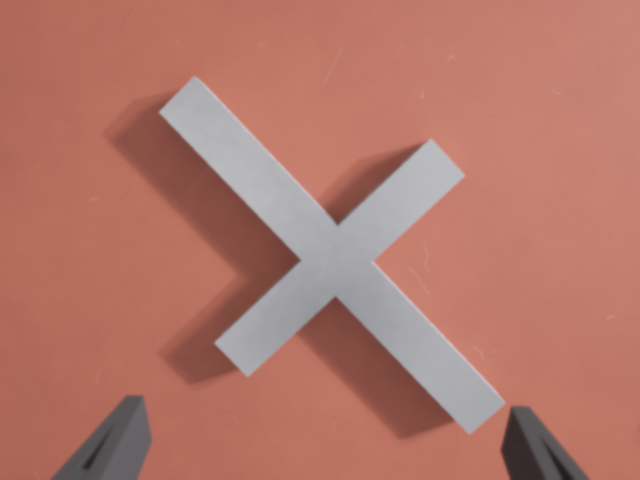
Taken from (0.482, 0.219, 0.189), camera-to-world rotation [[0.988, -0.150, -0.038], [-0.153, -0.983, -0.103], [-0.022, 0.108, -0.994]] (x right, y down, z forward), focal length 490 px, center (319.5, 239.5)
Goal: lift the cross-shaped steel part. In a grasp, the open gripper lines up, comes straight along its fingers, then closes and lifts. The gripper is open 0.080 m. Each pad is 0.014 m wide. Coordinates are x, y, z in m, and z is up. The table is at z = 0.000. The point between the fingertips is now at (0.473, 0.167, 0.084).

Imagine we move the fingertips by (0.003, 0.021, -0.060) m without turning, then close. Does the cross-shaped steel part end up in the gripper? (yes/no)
no

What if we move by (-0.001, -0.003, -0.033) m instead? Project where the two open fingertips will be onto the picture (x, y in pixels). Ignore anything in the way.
(187, 376) and (462, 383)

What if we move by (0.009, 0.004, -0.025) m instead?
(211, 358) and (504, 365)

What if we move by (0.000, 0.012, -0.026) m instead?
(175, 334) and (466, 341)

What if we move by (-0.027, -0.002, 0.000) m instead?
(35, 443) and (387, 453)

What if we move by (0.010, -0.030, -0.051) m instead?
(251, 427) and (491, 434)
